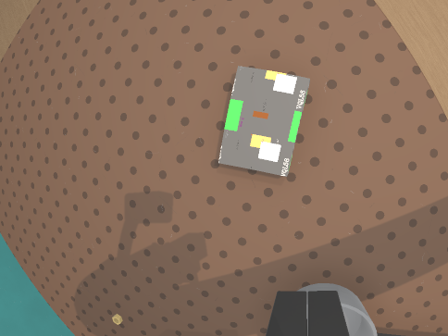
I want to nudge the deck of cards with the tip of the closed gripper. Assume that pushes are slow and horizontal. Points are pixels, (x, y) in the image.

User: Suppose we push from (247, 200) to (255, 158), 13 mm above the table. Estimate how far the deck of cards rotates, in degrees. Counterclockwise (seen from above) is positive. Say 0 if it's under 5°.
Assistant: 0

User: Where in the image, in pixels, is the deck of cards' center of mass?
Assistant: (263, 120)

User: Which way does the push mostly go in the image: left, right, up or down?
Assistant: up
